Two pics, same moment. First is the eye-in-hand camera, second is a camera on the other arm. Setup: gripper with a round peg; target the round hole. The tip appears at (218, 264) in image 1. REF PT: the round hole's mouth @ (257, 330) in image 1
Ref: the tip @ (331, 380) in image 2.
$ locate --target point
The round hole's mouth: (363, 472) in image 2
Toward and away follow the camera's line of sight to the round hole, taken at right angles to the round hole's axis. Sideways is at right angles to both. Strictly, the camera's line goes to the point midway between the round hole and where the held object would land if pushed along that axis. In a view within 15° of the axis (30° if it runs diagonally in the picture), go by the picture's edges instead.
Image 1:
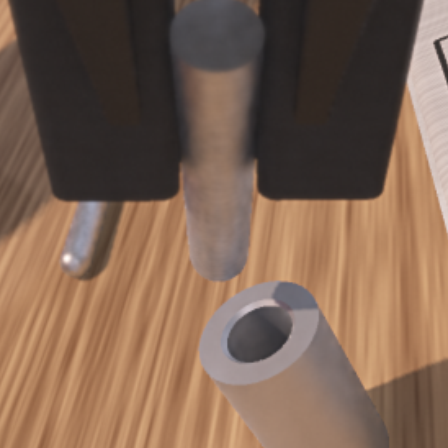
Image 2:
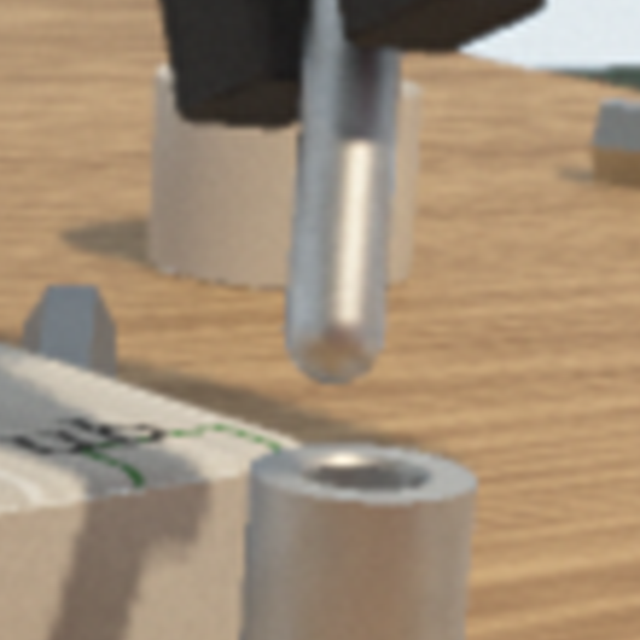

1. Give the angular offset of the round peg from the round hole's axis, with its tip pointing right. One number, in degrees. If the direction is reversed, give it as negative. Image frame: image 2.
0
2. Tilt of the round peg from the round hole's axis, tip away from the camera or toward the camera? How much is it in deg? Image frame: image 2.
Toward, 34°
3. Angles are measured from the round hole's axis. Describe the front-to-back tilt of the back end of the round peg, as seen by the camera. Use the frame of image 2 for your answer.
Leaning away from the camera
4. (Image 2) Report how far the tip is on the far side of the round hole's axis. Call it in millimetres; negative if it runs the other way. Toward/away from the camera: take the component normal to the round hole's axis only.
-4
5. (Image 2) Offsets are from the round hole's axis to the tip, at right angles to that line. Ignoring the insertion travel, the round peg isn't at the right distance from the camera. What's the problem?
It's too close to the camera.
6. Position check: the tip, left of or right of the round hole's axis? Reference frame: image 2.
Left
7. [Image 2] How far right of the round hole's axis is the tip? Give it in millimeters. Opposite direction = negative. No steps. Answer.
-2
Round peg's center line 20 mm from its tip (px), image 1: (218, 166)
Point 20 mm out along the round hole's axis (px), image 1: (169, 197)
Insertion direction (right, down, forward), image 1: [0.43, 0.65, 0.63]
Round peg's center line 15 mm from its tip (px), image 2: (346, 155)
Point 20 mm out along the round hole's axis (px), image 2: (383, 154)
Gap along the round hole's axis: 7 mm
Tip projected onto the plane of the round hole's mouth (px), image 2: (324, 487)
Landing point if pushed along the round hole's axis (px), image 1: (244, 303)
